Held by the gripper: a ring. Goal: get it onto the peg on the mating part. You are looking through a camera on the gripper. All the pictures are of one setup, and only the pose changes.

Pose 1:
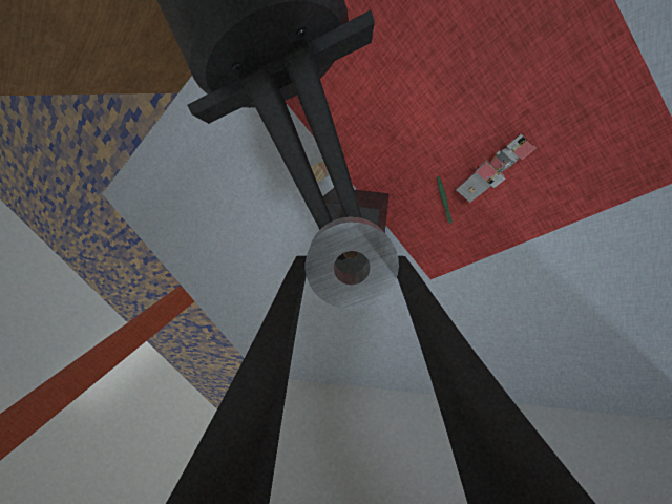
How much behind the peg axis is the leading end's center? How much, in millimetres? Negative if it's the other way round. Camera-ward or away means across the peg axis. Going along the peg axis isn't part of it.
2.7
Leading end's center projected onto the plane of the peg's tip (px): (350, 257)

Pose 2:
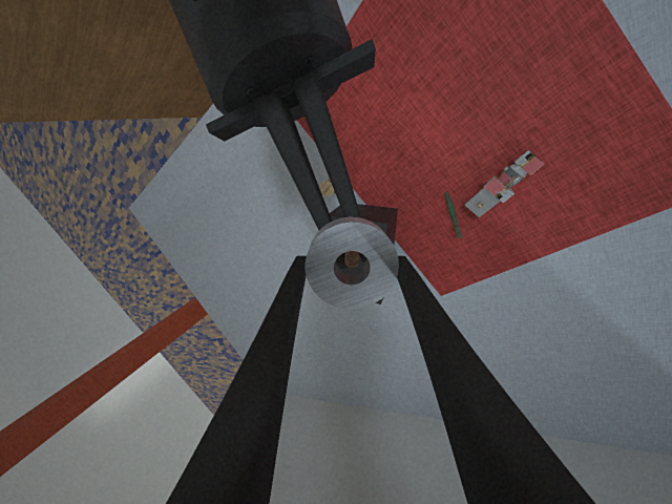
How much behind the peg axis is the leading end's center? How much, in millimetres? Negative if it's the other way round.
-2.7
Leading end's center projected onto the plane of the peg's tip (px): (350, 256)

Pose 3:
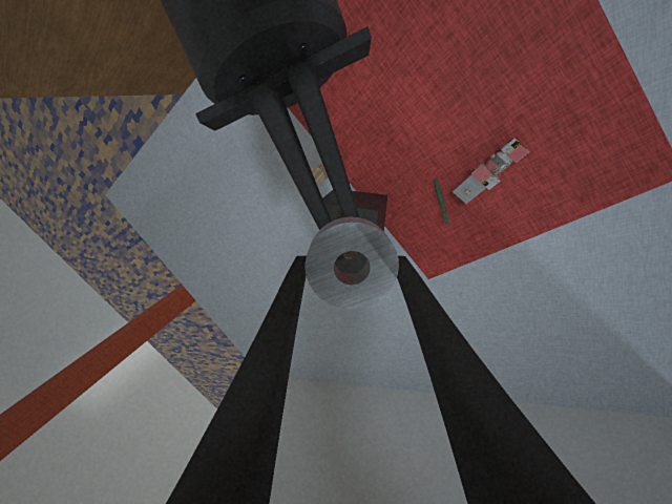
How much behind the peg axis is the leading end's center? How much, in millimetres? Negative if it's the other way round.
0.0
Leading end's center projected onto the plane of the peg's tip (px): (349, 252)

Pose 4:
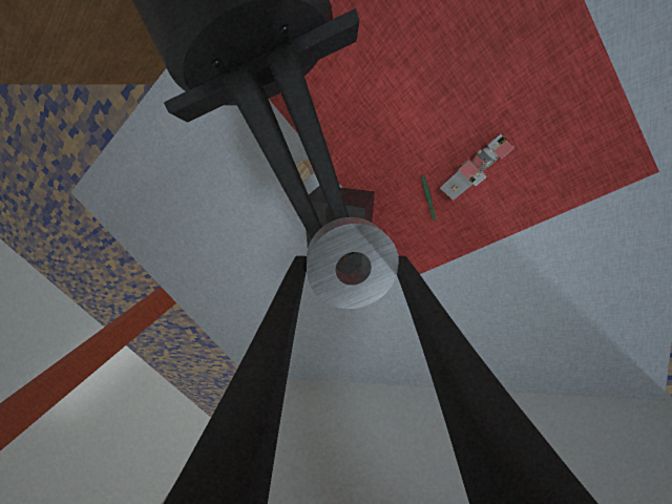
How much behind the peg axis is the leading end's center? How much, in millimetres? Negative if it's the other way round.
2.7
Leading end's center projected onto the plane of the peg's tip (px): (348, 257)

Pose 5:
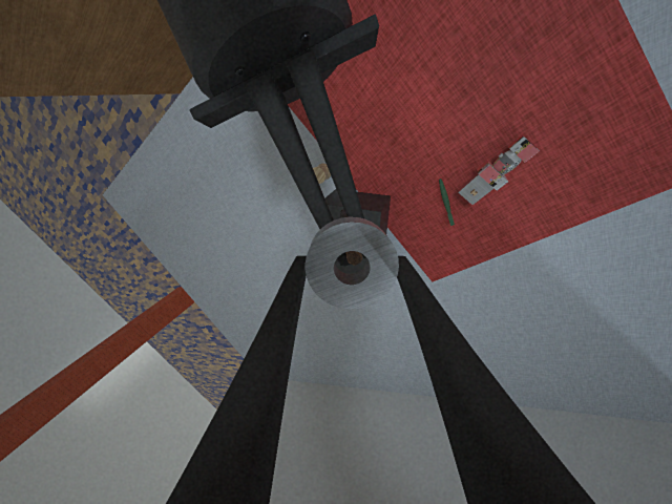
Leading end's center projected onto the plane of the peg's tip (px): (350, 258)
